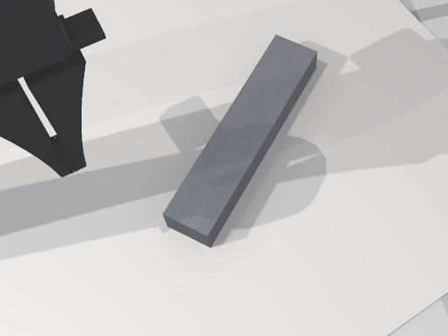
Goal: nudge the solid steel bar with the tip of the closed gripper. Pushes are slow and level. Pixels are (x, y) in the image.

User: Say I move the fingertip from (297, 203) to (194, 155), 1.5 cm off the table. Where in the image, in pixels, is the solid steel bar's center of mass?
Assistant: (244, 135)

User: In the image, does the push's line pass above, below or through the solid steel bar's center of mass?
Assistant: Below it

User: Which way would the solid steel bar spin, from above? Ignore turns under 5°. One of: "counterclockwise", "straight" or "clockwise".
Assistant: clockwise
